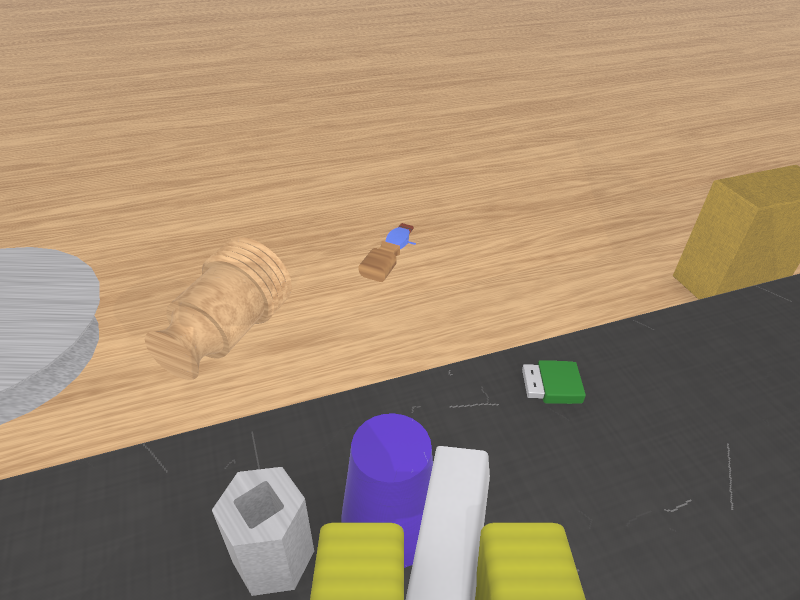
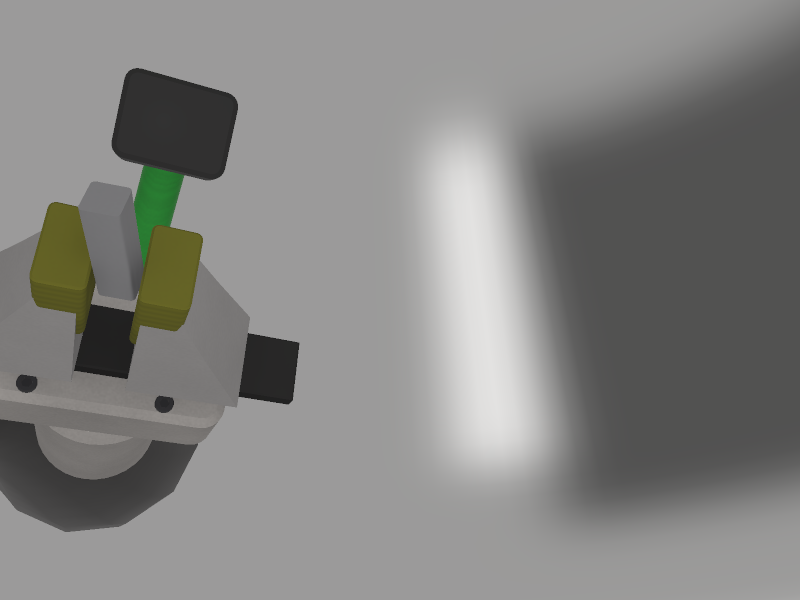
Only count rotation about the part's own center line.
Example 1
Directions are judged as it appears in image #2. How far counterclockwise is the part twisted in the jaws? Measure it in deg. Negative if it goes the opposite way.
-9
